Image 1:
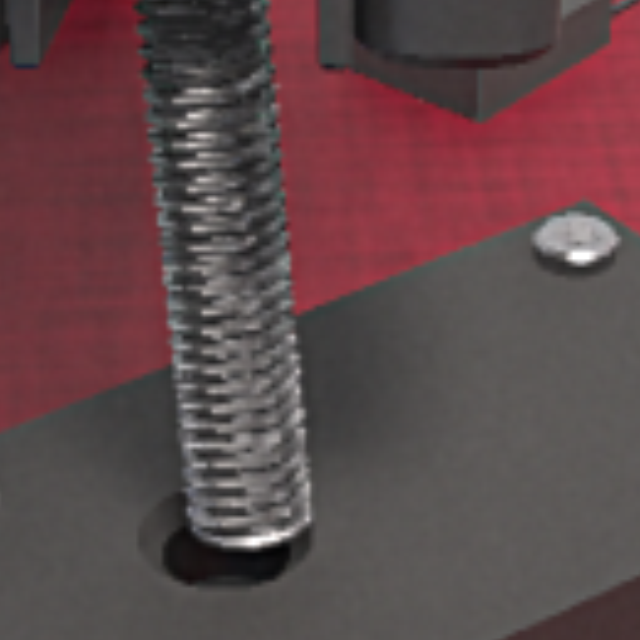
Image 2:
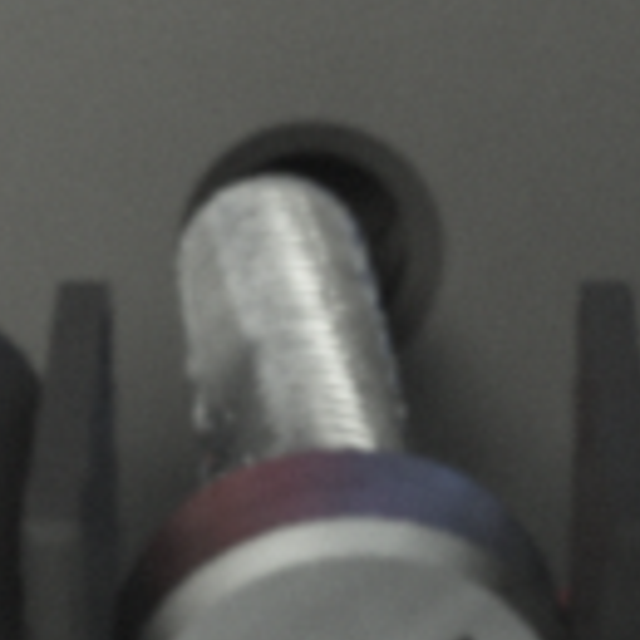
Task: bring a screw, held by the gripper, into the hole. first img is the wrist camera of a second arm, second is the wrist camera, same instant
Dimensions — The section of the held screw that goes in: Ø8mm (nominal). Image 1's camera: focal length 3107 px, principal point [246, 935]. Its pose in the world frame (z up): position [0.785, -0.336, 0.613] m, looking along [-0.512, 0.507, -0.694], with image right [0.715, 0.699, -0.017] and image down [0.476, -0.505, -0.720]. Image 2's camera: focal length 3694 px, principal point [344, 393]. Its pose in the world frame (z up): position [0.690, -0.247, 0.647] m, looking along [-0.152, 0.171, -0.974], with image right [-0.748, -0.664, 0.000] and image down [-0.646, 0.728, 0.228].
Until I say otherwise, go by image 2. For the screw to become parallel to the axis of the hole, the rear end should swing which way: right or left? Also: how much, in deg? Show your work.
Tip at [272, 262]
30 mm back along its center line: [324, 579]
If it were straight, that would be at [256, 434]
The difference has a component of 67.9 px right
At about 29.41 px/mm, that's 67.9 / 29.41 = 2.3 mm
Its rear end leans asin(2.3 / 30) = 4° that way, so its tip points left
=> 4 degrees left
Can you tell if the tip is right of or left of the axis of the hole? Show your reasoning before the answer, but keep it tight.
Tip at [272, 262], hole at [311, 252]
Gap along the axis ≈ 0.8 mm
Pushed straight in, it lands at [273, 258]
Its miss has a component of 38.4 px left
Scale that way ≈ 23.87 px/mm
Offset = 38.4 / 23.87 = 1.6 mm
=> Left
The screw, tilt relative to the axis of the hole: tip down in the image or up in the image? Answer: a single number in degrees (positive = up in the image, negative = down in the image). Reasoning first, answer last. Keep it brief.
Tip at [272, 262]
30 mm back along its center line: [324, 579]
If it were straight, that would be at [256, 434]
The difference has a component of 148.6 px down in the image
At about 28.42 px/mm, that's 148.6 / 28.42 = 5.2 mm
Its rear end leans asin(5.2 / 30) = 10° that way, so its tip points up in the image
=> 10
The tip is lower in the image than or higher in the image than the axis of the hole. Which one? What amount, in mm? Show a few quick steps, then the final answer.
Tip at [272, 262], hole at [311, 252]
Gap along the axis ≈ 0.8 mm
Pushed straight in, it lands at [273, 258]
Its miss has a component of 5.9 px down in the image
Scale that way ≈ 23.44 px/mm
Offset = 5.9 / 23.44 = 0.3 mm
=> 0.3 mm lower
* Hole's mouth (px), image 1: [225, 535]
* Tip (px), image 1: [250, 522]
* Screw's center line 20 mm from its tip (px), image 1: [222, 220]
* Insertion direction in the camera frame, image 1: [0.02, 0.72, 0.69]
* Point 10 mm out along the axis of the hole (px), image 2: [309, 301]
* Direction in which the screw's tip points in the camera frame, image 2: [-0.08, -0.39, 0.92]
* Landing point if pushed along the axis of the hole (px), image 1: [250, 533]
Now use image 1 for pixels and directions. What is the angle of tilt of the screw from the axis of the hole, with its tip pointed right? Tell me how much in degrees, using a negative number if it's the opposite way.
4
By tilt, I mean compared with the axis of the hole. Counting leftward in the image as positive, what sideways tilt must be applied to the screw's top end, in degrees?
-4°
